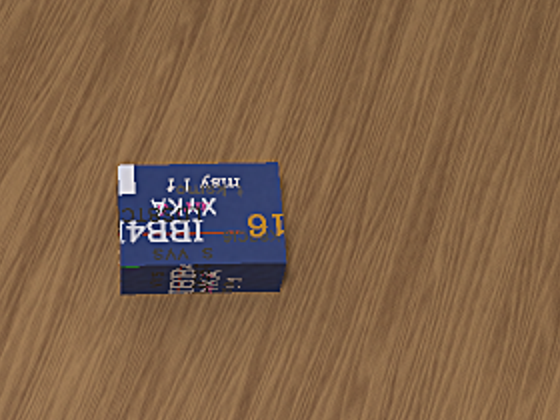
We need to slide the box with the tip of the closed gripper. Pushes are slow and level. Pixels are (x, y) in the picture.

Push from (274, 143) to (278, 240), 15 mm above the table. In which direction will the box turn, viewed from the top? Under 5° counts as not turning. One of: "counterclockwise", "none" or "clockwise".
clockwise
